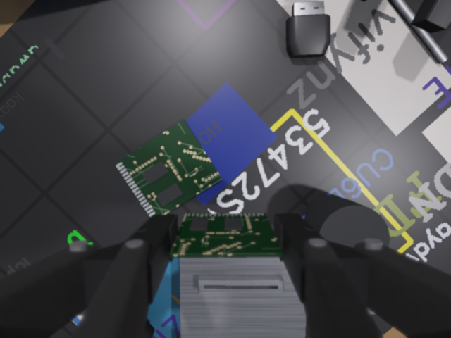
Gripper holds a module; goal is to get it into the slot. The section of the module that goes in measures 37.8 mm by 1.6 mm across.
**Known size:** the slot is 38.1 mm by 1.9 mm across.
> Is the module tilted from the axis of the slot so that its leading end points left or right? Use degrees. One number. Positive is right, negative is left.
0
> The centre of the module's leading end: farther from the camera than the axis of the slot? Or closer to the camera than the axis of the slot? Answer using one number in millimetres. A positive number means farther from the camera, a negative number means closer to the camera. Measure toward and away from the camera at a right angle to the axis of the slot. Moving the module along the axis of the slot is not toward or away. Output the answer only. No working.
-40.8
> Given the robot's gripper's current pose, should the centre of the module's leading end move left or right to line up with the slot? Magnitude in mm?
5.3 mm right
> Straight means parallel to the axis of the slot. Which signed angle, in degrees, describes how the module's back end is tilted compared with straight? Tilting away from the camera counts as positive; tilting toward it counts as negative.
+3°
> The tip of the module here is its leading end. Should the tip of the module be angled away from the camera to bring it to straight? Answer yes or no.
yes
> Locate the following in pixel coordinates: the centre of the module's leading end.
(225, 214)
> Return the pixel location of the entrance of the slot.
(241, 287)
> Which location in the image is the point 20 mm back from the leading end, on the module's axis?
(225, 229)
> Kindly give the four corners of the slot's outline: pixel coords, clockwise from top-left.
(203, 285), (278, 285), (278, 289), (203, 288)
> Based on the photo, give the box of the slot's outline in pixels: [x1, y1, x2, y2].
[203, 285, 278, 289]
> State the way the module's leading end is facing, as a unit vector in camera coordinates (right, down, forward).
[-0.01, -0.17, 0.99]
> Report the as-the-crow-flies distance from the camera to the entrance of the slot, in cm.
17.9 cm
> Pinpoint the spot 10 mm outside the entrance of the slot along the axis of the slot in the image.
(242, 297)
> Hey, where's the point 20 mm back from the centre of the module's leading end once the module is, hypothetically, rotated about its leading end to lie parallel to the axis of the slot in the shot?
(225, 227)
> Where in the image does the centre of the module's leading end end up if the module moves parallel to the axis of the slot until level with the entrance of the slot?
(225, 210)
